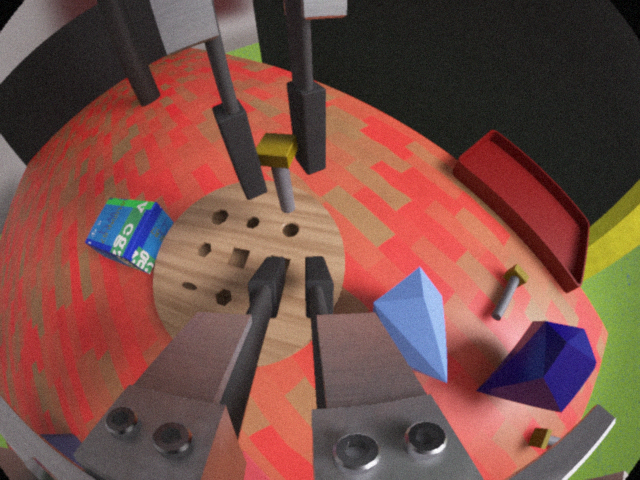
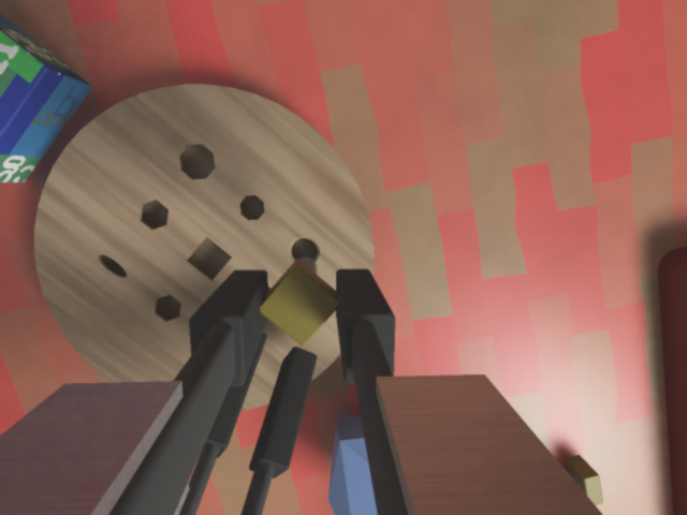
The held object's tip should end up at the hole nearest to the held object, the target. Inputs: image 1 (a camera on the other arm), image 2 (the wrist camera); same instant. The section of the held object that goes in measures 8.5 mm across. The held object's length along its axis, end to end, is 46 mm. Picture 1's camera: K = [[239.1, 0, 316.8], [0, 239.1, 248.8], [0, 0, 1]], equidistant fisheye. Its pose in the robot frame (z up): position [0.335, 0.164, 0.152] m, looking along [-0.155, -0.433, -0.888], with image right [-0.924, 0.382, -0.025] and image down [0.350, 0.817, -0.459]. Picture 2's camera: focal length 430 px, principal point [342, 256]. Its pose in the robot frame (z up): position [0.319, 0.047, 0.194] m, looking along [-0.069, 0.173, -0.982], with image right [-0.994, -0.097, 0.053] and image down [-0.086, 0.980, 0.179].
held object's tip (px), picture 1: [288, 207]
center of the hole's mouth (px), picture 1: [290, 229]
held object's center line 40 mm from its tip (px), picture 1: [277, 153]
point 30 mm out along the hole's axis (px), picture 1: [283, 200]
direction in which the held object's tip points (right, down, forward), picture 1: [0.02, 0.46, 0.89]
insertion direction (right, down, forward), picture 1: [0.02, 0.46, 0.89]
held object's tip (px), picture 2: [305, 268]
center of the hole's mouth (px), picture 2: [304, 251]
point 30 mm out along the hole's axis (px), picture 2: [301, 266]
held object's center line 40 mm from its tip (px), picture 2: [300, 299]
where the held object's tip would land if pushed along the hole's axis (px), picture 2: [307, 256]
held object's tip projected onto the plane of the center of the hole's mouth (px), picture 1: [292, 230]

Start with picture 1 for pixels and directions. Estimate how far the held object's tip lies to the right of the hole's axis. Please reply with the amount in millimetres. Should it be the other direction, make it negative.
1.6

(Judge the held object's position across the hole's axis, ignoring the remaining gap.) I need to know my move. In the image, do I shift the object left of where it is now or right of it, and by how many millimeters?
Left of it, 1.6 mm

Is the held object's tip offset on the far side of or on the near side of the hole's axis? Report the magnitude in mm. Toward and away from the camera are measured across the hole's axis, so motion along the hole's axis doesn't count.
near side, 1.5 mm

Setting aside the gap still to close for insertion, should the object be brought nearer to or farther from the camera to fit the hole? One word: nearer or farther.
farther

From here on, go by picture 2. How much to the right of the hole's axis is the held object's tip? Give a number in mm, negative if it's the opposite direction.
1.2

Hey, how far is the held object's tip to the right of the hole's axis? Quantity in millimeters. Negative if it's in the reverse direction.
1.2
